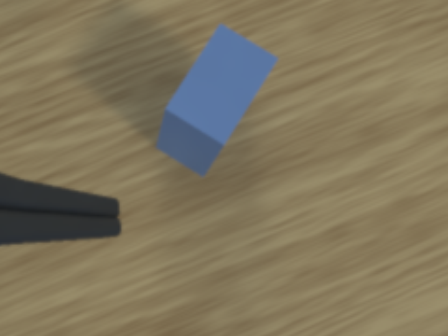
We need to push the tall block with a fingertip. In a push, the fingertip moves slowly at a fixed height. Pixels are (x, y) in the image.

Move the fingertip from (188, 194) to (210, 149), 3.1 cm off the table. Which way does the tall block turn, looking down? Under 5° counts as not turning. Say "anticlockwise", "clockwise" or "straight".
anticlockwise
